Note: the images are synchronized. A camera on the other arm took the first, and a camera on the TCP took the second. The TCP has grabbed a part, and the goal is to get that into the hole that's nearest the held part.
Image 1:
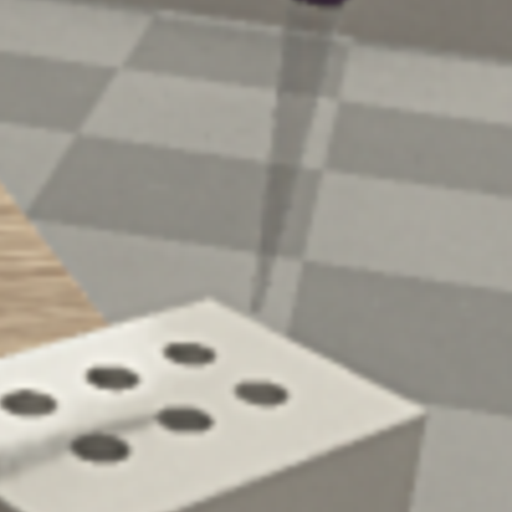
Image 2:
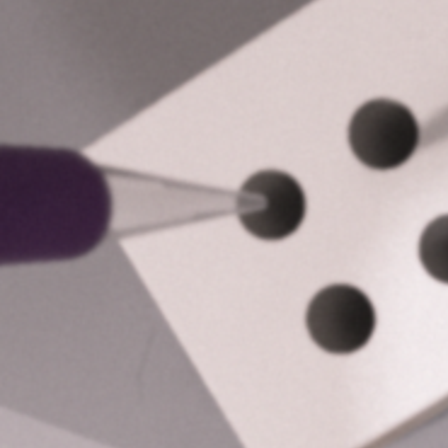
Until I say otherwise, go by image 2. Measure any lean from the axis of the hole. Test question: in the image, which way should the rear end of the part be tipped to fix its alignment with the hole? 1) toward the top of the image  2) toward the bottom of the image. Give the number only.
1

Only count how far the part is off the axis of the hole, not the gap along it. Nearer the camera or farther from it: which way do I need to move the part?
Farther from it.

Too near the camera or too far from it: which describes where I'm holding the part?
Too near the camera.

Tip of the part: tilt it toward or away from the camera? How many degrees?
Away, 4°

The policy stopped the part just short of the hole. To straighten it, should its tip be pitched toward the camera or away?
Its tip should be pitched away from the camera.

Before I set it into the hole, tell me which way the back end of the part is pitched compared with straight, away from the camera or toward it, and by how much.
Away from the camera by 4°
